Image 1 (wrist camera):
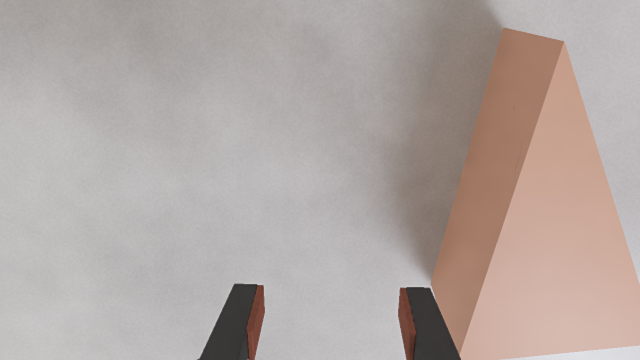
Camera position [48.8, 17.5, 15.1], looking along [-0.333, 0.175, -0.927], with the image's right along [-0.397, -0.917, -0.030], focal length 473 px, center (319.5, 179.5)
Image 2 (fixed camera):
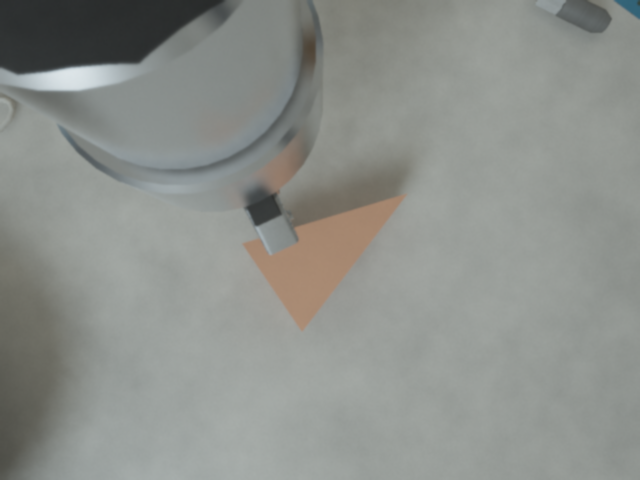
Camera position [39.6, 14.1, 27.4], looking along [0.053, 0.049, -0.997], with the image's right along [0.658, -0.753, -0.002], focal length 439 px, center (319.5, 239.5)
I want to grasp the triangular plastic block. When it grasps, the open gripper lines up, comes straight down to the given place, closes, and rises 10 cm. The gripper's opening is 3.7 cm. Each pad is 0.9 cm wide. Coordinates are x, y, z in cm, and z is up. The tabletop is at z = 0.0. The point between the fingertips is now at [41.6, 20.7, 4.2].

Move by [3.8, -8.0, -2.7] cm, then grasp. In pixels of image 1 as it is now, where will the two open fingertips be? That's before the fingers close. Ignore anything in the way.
[478, 38] and [615, 39]

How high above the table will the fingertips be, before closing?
1.5 cm

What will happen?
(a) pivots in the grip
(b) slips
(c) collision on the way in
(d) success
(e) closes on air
d

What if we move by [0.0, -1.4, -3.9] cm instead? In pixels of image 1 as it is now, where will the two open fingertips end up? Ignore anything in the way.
[316, 217] and [422, 218]

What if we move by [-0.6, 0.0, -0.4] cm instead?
[275, 305] and [403, 307]
